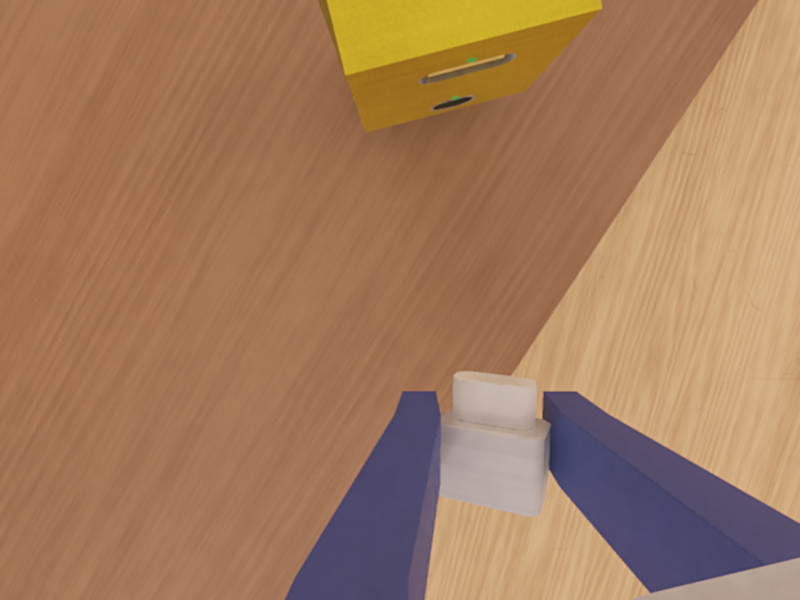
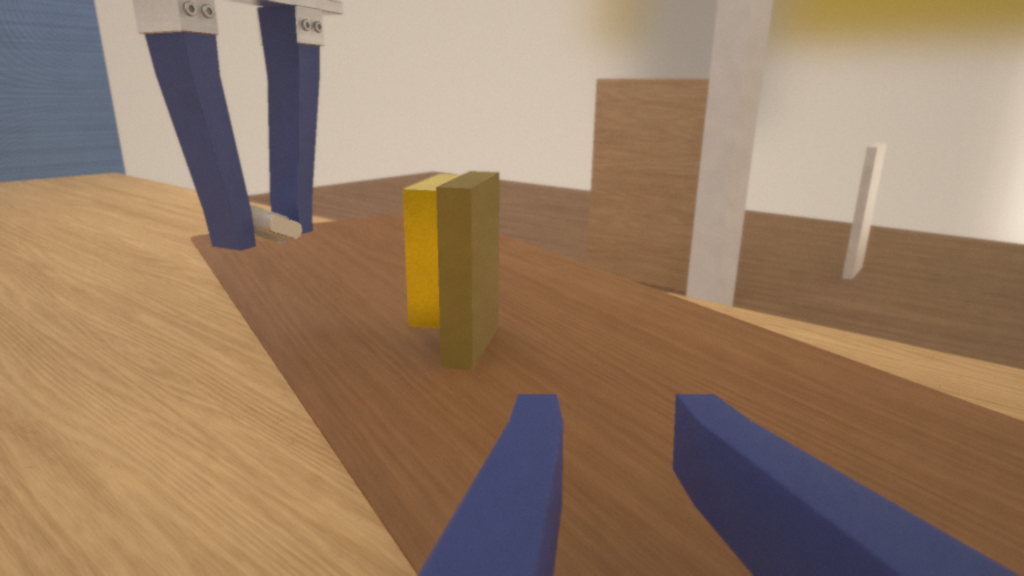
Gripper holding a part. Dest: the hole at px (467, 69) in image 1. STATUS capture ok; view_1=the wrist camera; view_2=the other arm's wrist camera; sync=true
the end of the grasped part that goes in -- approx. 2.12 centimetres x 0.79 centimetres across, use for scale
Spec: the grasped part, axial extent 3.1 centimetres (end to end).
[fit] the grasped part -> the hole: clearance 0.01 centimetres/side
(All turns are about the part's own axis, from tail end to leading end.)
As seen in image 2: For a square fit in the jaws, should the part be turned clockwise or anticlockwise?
Anticlockwise

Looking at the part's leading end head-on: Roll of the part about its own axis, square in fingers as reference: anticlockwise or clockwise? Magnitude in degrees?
24° clockwise

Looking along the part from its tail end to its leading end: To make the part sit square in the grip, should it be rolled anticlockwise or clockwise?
Clockwise
